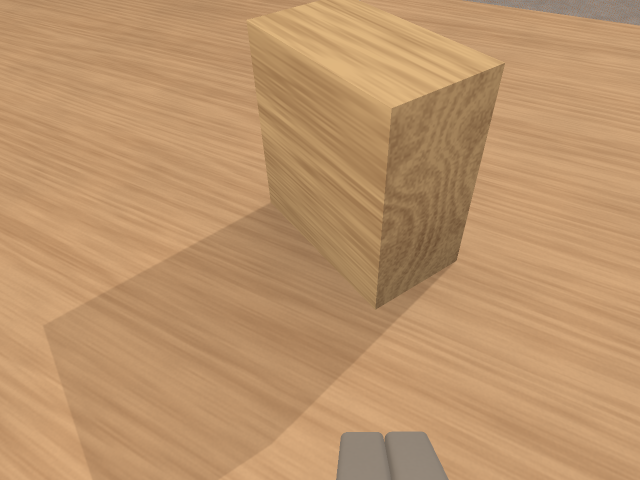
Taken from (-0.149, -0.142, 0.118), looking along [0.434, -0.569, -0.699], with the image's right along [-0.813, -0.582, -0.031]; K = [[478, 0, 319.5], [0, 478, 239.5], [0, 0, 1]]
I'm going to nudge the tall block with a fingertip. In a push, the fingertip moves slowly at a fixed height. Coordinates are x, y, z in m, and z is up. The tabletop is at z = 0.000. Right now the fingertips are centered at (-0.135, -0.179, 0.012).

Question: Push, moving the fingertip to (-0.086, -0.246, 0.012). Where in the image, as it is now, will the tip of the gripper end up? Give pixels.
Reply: (358, 212)

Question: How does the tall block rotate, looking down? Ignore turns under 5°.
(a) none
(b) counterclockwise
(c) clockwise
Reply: b

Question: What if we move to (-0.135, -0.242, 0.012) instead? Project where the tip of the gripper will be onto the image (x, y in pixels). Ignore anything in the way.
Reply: (495, 281)
